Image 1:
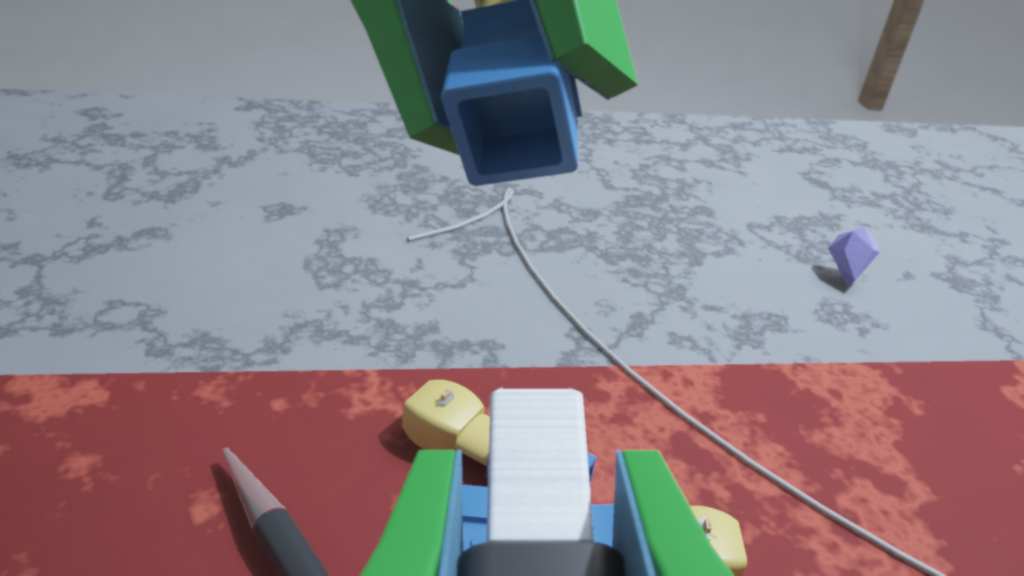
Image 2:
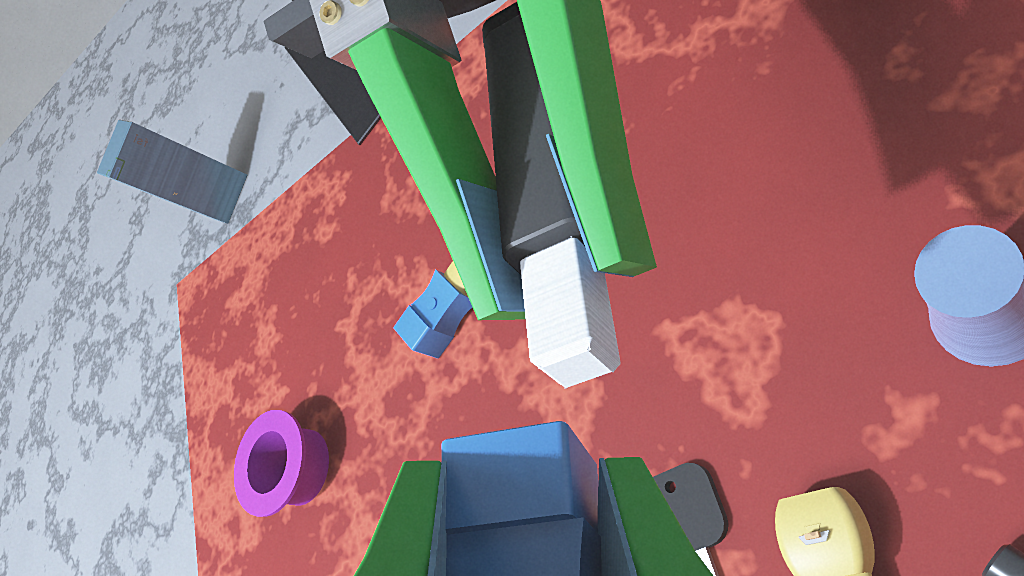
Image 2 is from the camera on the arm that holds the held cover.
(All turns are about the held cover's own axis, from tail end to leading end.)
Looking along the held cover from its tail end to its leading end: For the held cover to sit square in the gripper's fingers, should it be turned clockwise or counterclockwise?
Clockwise

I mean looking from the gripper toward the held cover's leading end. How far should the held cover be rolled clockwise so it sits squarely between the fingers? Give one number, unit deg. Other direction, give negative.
20
